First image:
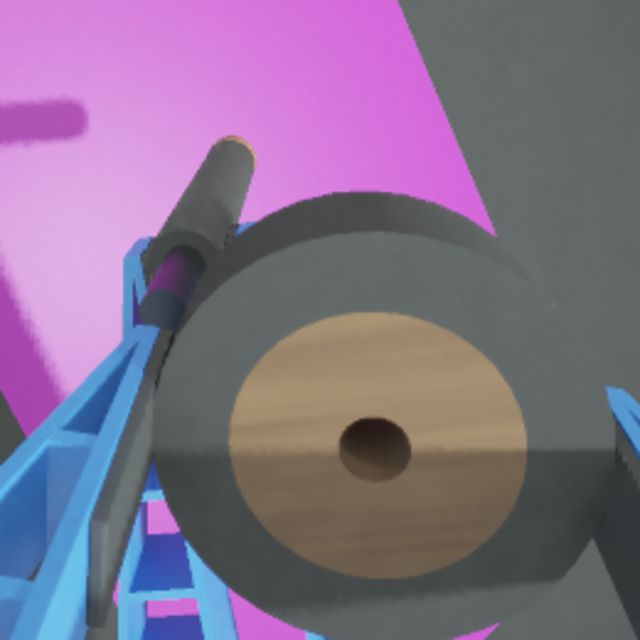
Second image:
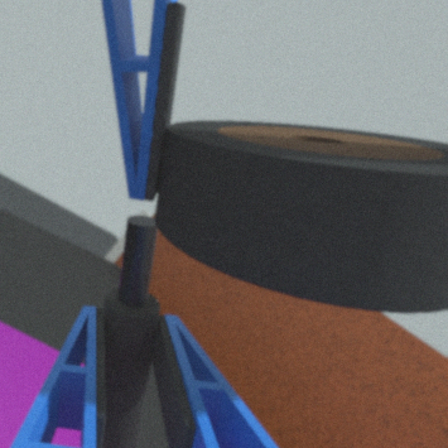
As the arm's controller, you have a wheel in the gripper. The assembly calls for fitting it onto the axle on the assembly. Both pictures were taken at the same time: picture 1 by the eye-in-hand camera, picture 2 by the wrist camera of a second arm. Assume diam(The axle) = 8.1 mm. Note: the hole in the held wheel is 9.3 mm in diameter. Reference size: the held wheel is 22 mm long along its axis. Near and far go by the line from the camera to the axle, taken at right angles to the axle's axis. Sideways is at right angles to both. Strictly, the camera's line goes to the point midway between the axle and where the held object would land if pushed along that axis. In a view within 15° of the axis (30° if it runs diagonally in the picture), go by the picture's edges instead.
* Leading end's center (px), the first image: (363, 371)
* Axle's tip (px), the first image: (162, 312)
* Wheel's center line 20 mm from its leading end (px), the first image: (373, 441)
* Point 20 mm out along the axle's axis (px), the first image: (137, 367)
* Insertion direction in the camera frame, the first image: [0.14, -0.19, 0.97]
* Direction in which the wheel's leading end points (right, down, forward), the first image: [0.14, -0.19, 0.97]
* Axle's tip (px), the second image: (142, 220)
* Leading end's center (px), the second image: (291, 239)
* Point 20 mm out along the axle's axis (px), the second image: (152, 144)
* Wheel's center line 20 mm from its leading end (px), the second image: (315, 149)
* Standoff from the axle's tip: 3 mm
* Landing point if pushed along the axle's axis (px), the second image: (287, 252)
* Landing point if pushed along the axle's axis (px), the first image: (361, 362)
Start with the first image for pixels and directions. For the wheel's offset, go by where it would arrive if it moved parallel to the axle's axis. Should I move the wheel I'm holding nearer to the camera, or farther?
I should move it nearer.
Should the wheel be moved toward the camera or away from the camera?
toward the camera
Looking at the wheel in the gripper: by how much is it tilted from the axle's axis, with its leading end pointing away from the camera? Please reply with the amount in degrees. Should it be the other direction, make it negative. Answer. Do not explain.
0.0
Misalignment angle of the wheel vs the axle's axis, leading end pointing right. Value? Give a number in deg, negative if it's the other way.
0.0
